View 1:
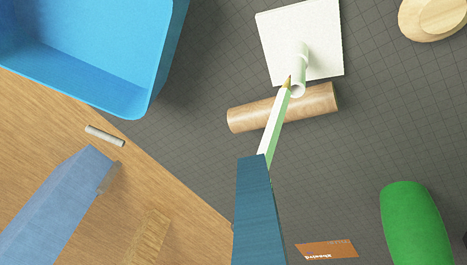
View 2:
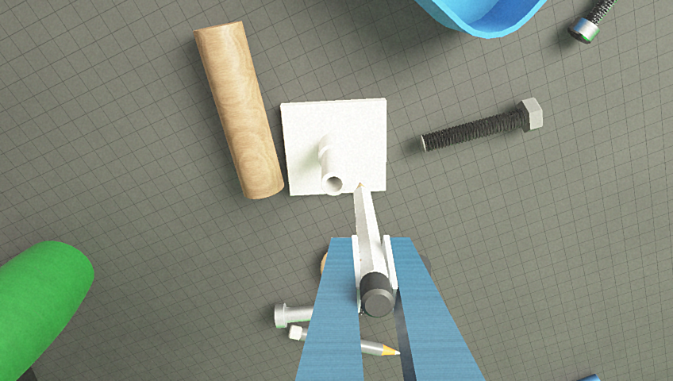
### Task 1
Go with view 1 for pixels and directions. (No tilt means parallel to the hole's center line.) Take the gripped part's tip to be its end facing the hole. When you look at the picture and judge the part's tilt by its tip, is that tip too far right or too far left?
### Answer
The tip is too far right.
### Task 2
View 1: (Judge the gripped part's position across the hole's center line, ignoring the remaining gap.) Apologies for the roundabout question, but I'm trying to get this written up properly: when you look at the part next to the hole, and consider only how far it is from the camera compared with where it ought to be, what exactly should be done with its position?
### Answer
Move it farther from the camera
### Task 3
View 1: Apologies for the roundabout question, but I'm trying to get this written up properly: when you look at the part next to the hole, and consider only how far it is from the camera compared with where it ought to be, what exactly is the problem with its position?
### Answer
It's too close to the camera
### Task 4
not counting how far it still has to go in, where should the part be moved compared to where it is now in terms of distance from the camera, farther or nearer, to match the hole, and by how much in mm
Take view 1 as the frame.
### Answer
farther, 12.7 mm
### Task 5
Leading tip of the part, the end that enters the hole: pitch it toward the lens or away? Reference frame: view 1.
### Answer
Away
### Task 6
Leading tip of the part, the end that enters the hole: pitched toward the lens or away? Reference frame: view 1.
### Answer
Toward the lens
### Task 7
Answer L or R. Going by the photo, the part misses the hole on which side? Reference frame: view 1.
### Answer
L
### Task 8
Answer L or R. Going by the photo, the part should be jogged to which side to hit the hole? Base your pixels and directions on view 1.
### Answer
R
